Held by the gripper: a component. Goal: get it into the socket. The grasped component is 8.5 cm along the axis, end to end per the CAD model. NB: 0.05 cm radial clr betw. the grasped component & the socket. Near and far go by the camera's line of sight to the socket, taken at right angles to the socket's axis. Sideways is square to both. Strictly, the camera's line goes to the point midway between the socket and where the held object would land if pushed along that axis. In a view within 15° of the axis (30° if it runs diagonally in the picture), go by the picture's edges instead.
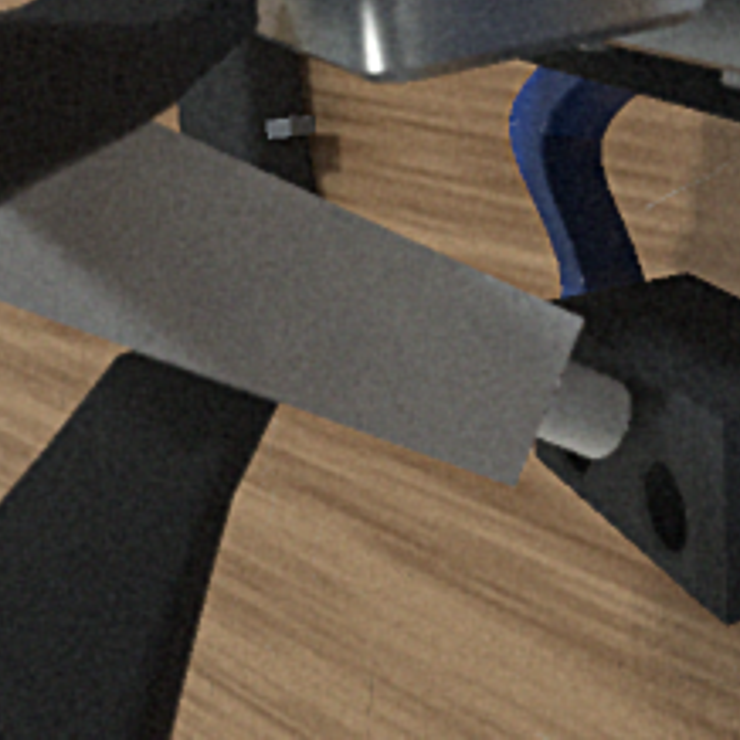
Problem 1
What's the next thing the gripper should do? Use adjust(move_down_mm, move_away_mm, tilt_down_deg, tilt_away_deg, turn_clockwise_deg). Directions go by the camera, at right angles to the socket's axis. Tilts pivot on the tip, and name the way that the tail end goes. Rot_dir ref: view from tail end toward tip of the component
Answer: adjust(9.4, -2.9, 26, 19, 4)

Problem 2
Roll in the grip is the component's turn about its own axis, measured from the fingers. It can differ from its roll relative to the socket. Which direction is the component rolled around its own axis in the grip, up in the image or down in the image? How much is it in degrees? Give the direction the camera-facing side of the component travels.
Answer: 11 deg up
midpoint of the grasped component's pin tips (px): (555, 394)
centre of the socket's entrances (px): (612, 468)
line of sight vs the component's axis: 54 deg
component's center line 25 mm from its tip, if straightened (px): (346, 445)
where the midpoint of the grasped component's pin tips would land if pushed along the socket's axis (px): (583, 387)
